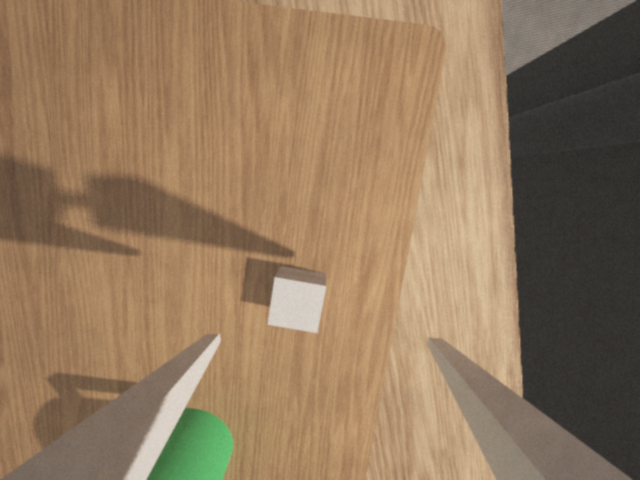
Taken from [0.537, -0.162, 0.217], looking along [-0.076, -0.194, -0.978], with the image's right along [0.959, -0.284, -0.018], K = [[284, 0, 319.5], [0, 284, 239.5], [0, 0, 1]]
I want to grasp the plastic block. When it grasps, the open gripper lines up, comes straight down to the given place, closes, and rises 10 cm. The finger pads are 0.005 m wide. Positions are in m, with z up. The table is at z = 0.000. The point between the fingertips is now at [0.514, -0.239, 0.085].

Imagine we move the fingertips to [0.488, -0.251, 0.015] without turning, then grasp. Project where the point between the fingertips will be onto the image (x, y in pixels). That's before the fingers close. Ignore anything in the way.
[296, 311]

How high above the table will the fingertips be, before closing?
0.015 m

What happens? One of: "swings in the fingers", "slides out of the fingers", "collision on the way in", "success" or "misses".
success

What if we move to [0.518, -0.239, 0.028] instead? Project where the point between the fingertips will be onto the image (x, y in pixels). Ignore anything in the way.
[329, 293]

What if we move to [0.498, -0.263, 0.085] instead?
[308, 385]

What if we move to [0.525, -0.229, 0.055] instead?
[335, 293]

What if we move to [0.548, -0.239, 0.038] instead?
[373, 288]

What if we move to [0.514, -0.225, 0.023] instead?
[318, 275]

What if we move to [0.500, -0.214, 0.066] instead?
[287, 289]

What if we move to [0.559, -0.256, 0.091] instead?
[420, 355]
